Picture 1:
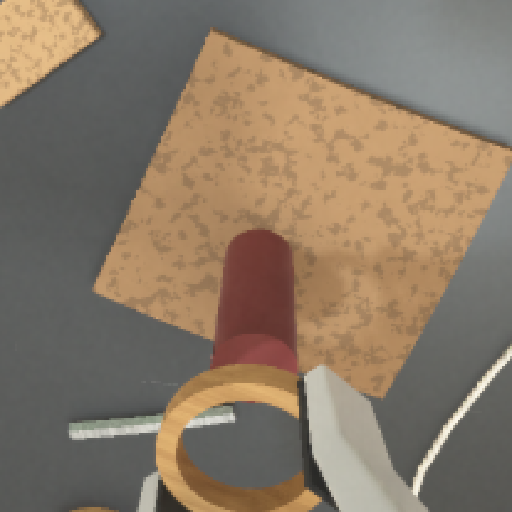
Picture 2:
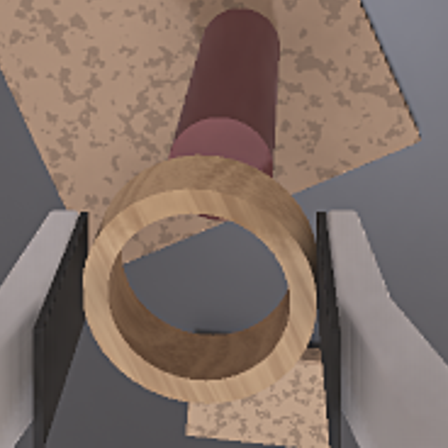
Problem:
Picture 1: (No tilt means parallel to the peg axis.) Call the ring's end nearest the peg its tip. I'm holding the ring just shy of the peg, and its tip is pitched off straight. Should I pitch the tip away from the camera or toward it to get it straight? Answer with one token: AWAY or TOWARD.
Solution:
TOWARD
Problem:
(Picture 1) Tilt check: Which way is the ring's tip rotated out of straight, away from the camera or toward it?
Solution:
The tip is rotated 5° away from the camera.
